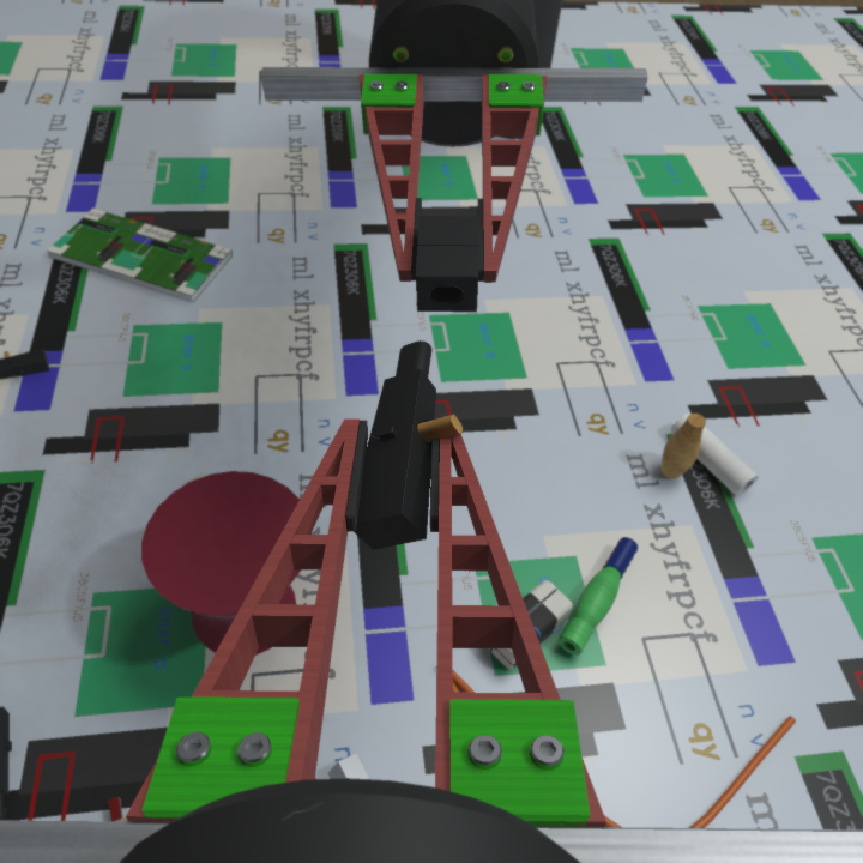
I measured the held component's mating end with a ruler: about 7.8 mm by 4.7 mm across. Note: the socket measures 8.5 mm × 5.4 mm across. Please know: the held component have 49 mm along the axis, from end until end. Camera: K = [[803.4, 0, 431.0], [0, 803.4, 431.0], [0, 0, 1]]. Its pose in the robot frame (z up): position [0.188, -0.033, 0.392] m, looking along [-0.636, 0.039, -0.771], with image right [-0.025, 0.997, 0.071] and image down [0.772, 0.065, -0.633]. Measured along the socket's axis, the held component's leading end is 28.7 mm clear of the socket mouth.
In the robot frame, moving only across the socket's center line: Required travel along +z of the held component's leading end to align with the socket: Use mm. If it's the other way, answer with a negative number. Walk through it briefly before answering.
Move right ≈ 7.0 mm, along [0.00, 1.00, 0.04]
Move to the far side ≈ 11.2 mm, along [-0.07, 0.04, -1.00]
z: 7.0 × 0.04 + 11.2 × -1.0 = -10.9 mm
Final answer: -10.9
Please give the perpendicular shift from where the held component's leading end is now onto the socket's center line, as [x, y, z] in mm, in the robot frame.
[-0.8, 7.5, -10.9]
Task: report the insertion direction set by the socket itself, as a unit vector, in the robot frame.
[-1.00, 0.00, 0.07]
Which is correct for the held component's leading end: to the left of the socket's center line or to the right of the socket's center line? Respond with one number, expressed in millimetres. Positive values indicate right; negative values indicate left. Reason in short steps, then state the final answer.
Tip at (416, 349), socket at (447, 295)
Gap along the axis ≈ 28.7 mm
Pushed straight in, it lands at (420, 262)
Its miss has a component of 27.5 px left
Scale that way ≈ 3.92 px/mm
Offset = 27.5 / 3.92 = 7.0 mm
Final answer: -7.0
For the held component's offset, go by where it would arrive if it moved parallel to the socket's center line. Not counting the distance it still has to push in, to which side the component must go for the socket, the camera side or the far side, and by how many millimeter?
To the far side, 11.2 mm.
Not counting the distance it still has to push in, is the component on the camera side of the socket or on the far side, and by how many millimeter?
On the camera side, 11.2 mm.
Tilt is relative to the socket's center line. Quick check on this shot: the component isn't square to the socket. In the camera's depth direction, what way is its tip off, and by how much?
Away from the camera, 3°
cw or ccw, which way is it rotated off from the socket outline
ccw
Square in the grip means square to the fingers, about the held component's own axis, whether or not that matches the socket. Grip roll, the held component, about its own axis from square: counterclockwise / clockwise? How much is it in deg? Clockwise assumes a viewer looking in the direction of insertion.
Counterclockwise, 28°
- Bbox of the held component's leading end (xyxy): [400, 340, 432, 358]
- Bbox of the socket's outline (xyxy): [430, 288, 463, 302]
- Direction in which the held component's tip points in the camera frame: [0.10, -0.78, 0.62]
